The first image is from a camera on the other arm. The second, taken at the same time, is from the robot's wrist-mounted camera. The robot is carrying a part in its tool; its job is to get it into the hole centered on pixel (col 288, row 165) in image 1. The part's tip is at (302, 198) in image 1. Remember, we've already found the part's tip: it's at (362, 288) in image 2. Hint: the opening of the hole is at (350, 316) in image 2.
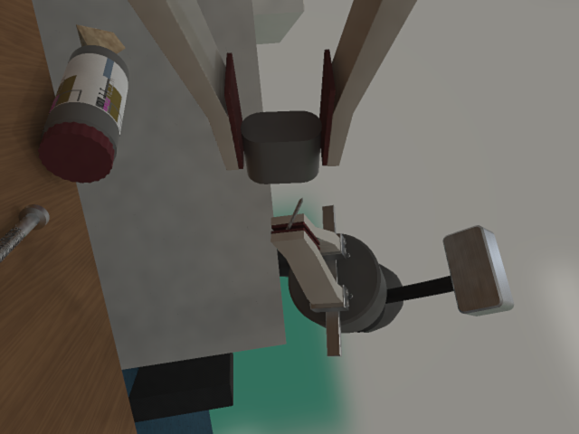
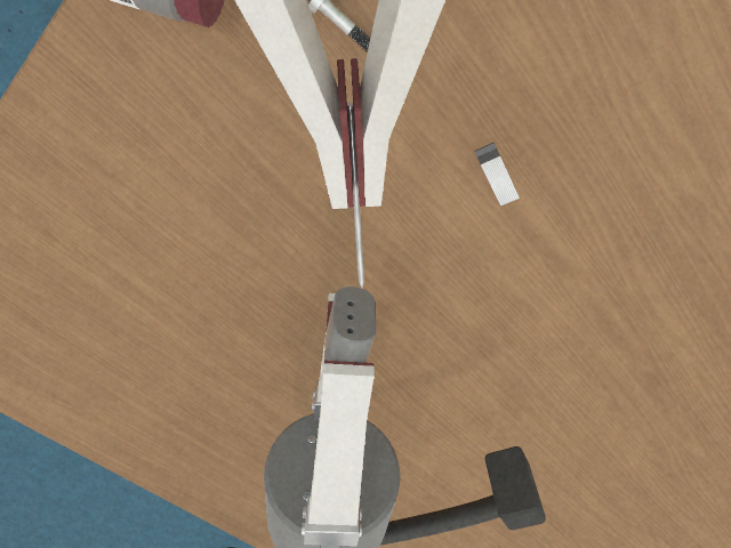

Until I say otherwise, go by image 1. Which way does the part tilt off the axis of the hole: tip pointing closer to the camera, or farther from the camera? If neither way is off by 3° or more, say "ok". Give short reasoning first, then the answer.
Tip at (302, 198)
30 mm back along its center line: (291, 221)
If it were straight, that would be at (301, 233)
The difference has a component of 10.9 px farther from the camera
At about 1.53 px/mm, that's 10.9 / 1.53 = 7.1 mm
Its tail end leans asin(7.1 / 30) = 14° that way, so its tip points closer to the camera
Final answer: Closer
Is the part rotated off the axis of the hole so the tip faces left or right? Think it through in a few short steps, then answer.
Tip at (302, 198)
30 mm back along its center line: (291, 221)
If it were straight, that would be at (301, 233)
The difference has a component of 10.2 px left
At about 1.87 px/mm, that's 10.2 / 1.87 = 5.5 mm
Its tail end leans asin(5.5 / 30) = 11° that way, so its tip points right
Final answer: Right
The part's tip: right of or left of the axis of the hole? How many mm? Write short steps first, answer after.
Tip at (302, 198), hole at (288, 165)
Gap along the axis ≈ 21.8 mm
Pushed straight in, it lands at (302, 165)
Its miss has a component of 14.4 px right
Scale that way ≈ 2.34 px/mm
Offset = 14.4 / 2.34 = 6.2 mm
Final answer: 6.2 mm right
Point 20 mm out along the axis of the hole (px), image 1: (289, 195)
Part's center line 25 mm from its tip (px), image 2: (358, 225)
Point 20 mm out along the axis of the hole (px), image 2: (360, 280)
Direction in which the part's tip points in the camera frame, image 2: [0.05, 0.84, 0.54]
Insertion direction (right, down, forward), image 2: [-0.20, 0.72, 0.66]
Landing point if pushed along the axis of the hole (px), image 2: (350, 328)
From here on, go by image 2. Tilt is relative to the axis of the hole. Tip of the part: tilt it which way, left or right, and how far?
16° to the left
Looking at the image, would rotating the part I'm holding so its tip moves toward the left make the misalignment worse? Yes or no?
No
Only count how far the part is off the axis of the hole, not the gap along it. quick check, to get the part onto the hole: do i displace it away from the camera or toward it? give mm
away from the camera, 6.0 mm
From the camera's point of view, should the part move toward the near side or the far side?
Toward the far side.
